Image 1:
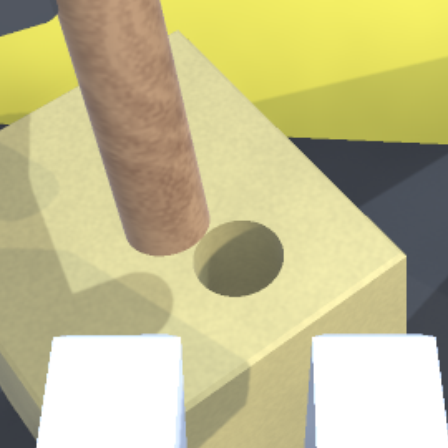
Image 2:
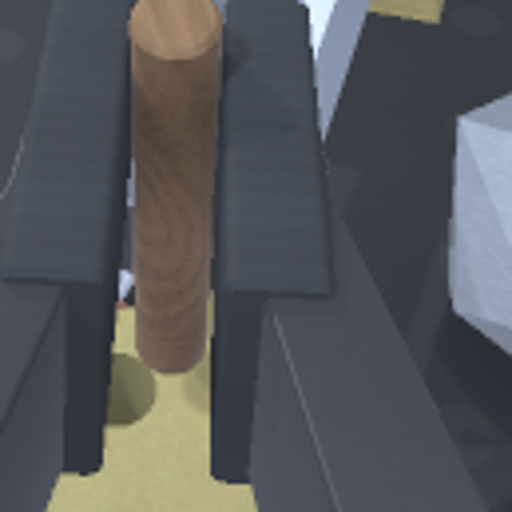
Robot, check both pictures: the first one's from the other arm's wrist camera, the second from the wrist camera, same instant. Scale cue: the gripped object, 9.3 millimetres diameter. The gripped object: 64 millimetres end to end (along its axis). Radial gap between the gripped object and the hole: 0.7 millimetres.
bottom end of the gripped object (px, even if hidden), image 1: [168, 228]
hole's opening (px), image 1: [238, 257]
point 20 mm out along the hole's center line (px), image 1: [217, 151]
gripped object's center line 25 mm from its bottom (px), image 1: [120, 47]
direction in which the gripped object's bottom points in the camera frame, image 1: [0.08, 0.71, 0.69]
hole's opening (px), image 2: [116, 389]
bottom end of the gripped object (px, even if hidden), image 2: [171, 341]
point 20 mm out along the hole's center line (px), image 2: [118, 288]
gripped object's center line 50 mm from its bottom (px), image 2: [175, 101]
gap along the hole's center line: 10.1 mm
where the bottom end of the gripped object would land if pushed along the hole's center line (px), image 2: [168, 391]
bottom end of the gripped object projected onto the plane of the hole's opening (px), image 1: [182, 278]
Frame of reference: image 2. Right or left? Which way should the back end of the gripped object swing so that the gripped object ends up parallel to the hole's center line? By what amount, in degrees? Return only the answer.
right, 1°
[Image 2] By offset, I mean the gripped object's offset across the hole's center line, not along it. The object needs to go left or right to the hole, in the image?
Left
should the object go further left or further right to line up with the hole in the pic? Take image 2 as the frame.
further left
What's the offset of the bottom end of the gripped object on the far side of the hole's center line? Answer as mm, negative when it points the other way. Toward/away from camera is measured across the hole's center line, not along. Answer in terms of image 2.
-0.1
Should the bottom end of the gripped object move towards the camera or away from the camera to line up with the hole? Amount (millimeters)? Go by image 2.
away, 0.1 mm
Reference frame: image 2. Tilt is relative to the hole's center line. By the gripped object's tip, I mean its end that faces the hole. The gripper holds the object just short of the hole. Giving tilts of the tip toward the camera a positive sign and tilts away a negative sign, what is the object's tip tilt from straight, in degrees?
-9°
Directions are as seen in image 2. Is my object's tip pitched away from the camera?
Yes.
